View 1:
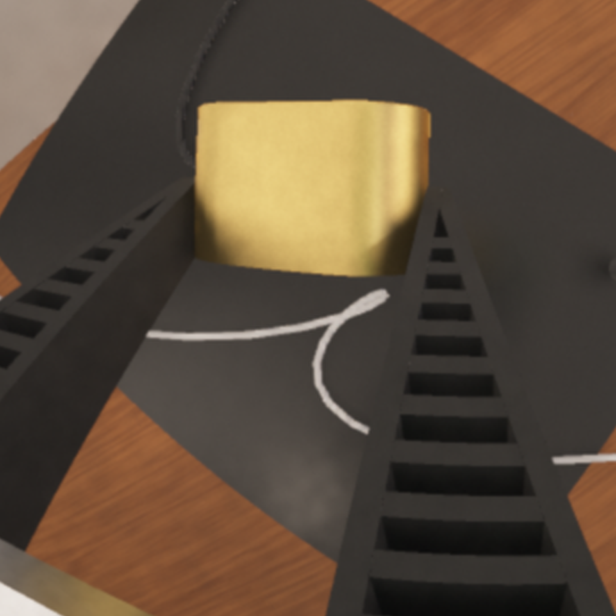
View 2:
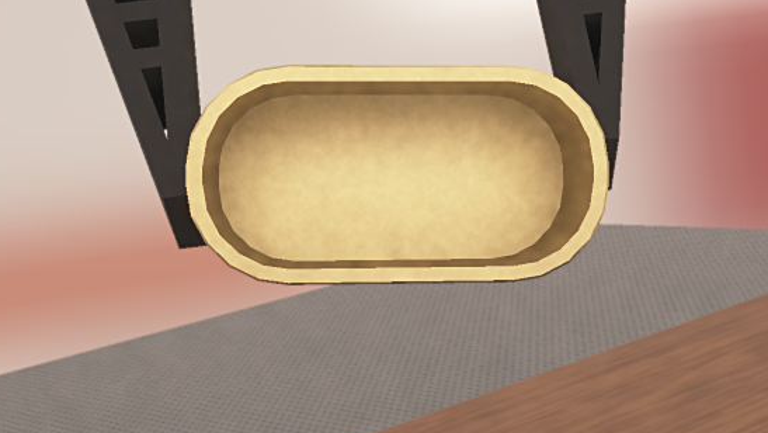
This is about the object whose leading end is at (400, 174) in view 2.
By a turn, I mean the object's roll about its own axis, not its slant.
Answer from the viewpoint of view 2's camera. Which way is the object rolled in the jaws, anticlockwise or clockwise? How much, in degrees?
7 degrees clockwise
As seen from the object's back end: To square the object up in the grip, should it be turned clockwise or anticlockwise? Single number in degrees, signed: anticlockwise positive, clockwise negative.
-7
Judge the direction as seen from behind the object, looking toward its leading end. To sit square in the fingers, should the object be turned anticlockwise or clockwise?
clockwise
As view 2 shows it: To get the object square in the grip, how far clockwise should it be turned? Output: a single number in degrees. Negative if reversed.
-7
